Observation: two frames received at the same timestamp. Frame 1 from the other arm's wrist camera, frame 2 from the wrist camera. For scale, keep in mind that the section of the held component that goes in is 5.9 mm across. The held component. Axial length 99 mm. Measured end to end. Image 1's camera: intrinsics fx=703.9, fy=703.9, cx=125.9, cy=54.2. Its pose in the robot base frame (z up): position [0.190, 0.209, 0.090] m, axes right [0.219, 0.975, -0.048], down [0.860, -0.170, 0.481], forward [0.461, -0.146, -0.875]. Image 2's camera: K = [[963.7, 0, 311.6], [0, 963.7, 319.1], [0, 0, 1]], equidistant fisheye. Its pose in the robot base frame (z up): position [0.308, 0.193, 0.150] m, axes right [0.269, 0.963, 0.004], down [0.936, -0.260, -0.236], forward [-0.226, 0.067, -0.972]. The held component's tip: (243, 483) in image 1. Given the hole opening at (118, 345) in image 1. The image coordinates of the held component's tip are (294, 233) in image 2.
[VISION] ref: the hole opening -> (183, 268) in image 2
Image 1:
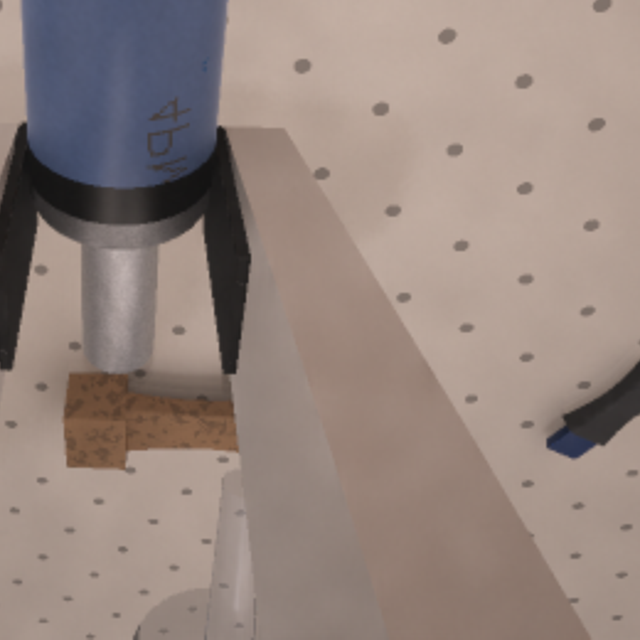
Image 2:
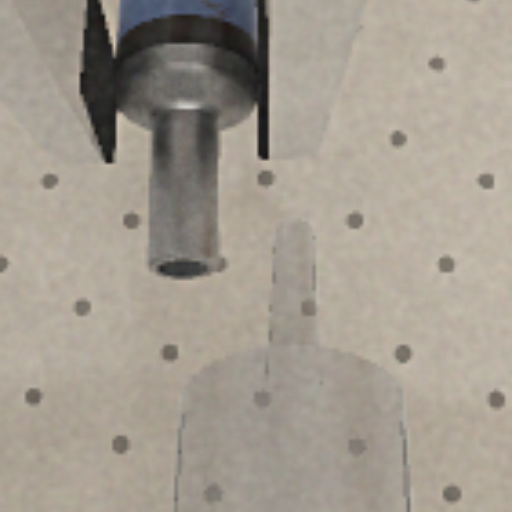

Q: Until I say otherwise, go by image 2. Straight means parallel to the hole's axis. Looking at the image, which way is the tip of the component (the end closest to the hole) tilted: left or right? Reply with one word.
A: right
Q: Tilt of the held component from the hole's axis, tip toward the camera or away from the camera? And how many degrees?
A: away, 20°
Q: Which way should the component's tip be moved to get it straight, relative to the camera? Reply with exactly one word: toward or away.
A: toward
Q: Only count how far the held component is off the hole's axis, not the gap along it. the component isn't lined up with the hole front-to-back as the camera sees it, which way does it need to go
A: back, away from the camera
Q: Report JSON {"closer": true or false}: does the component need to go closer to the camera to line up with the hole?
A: {"closer": false}
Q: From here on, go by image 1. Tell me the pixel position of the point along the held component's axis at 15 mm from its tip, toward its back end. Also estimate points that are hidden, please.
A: (232, 602)
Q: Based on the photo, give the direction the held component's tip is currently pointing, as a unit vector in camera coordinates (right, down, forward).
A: [0.06, -0.99, -0.11]
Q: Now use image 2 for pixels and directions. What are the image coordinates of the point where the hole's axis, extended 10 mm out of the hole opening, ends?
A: (182, 340)
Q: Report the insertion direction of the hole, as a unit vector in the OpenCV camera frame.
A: [-0.04, -0.96, 0.28]
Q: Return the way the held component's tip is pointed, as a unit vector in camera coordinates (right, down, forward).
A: [0.00, -0.81, 0.59]
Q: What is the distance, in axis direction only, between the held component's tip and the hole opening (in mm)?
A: 2.0 mm
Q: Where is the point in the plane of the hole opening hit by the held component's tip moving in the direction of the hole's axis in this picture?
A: (294, 217)
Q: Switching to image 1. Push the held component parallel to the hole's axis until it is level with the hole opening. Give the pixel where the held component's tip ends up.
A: (245, 472)
